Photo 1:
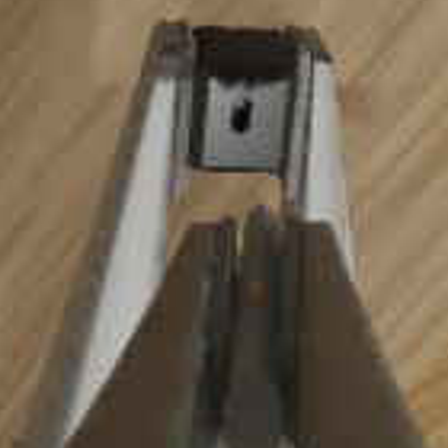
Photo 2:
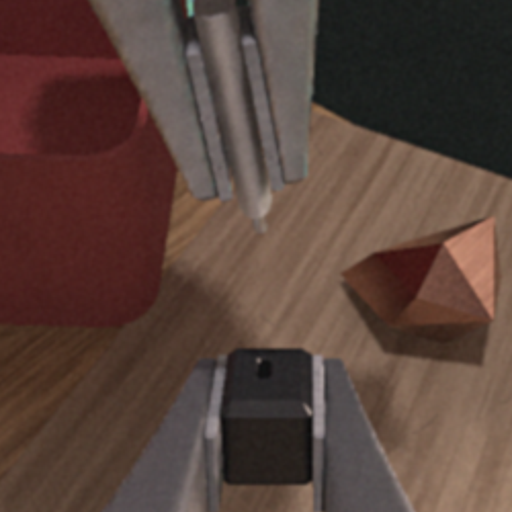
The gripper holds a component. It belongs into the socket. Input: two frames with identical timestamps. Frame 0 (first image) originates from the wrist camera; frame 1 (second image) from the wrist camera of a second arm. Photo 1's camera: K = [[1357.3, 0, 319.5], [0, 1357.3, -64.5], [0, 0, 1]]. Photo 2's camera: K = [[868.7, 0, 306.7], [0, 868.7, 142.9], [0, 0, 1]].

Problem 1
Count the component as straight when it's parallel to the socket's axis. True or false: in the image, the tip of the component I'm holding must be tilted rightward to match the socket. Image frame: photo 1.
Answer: False

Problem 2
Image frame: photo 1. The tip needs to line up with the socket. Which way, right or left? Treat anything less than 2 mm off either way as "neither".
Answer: neither

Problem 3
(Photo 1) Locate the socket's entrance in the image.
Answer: (241, 115)

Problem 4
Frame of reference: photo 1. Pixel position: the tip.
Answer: (264, 222)

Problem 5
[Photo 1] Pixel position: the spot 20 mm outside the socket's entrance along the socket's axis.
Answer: (258, 180)

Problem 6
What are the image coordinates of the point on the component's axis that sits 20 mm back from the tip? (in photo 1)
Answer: (258, 322)

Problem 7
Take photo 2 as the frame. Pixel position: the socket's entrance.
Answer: (264, 367)

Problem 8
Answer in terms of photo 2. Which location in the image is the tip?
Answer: (260, 225)

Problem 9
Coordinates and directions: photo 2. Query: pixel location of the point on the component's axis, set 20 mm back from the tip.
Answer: (235, 109)

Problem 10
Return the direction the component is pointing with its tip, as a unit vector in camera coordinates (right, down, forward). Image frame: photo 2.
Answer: [0.15, 0.87, 0.46]

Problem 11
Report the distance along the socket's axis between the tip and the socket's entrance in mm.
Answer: 28.1 mm

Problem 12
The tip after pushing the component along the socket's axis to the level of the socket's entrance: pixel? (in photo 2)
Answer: (263, 373)

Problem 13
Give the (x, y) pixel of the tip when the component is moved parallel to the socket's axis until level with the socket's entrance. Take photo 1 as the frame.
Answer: (240, 125)
